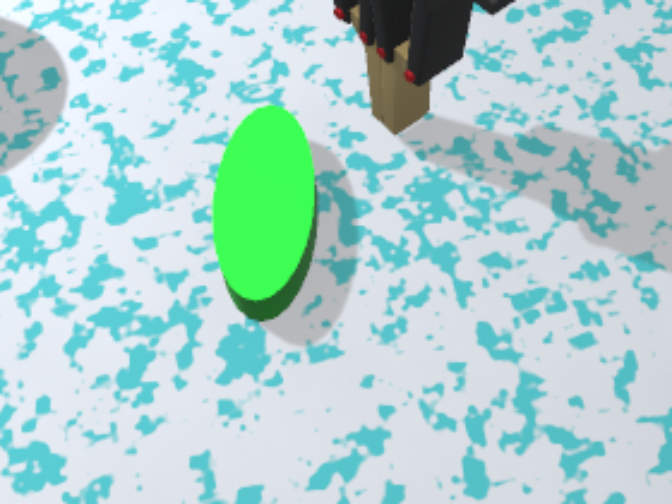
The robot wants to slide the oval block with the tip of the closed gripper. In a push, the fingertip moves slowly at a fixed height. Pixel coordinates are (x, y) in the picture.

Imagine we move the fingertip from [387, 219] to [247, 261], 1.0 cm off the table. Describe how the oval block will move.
It slides, and turns clockwise by about 35° (seen from above).
